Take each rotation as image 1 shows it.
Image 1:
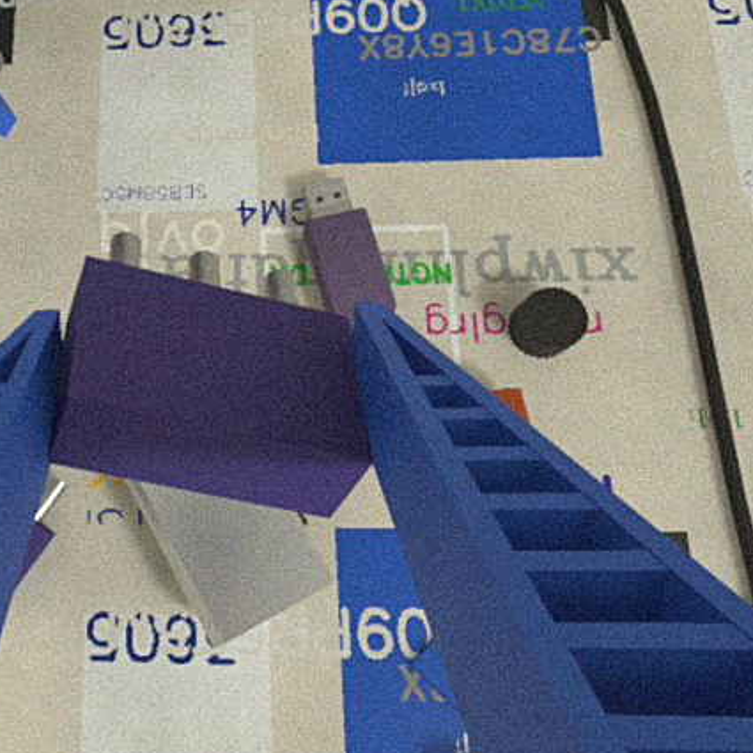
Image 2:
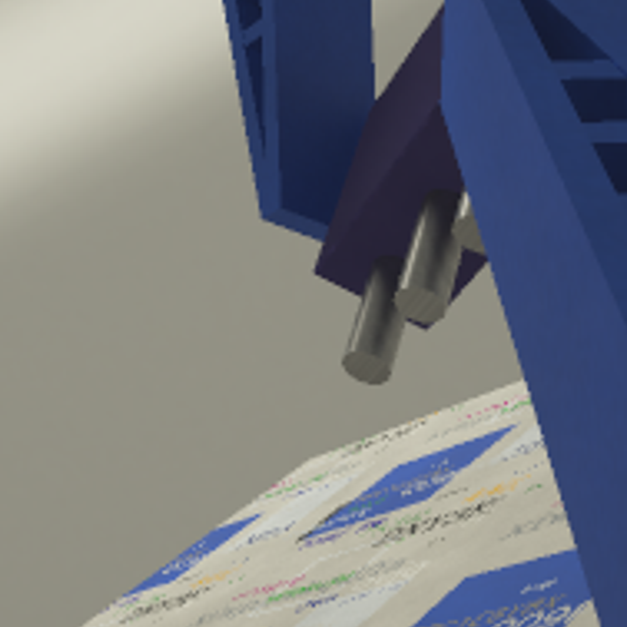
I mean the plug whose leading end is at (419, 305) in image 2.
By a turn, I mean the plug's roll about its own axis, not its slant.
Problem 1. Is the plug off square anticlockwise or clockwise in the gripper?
Clockwise
